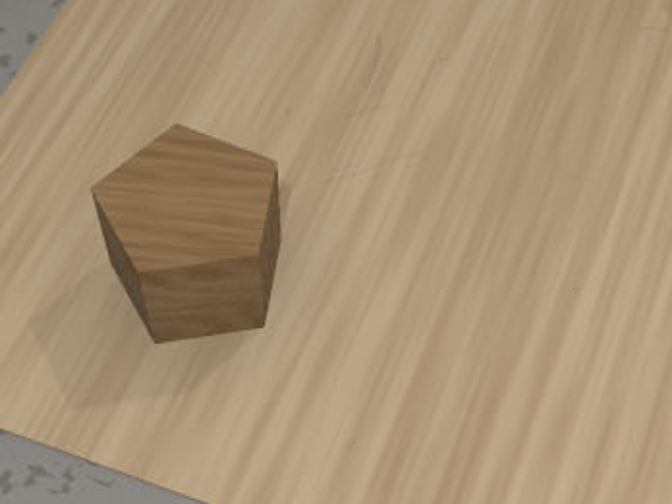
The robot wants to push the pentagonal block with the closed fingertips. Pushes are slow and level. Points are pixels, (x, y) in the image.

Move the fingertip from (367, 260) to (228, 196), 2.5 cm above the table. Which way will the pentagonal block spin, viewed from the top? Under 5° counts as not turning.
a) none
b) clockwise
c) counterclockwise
c
